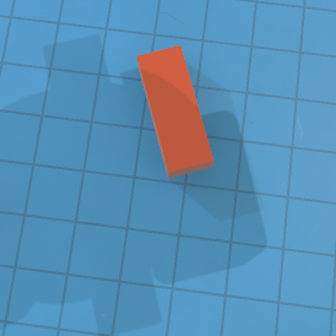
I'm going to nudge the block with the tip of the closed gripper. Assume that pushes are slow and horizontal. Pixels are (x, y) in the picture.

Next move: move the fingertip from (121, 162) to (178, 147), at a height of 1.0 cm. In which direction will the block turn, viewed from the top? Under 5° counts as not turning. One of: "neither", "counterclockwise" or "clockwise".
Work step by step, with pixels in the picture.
In the picture, it goes mostly right.
The center of mass is at (174, 112).
The push's line passes below the center of mass.
Pushing right, below the center of mass, turns it counterclockwise.
Answer: counterclockwise
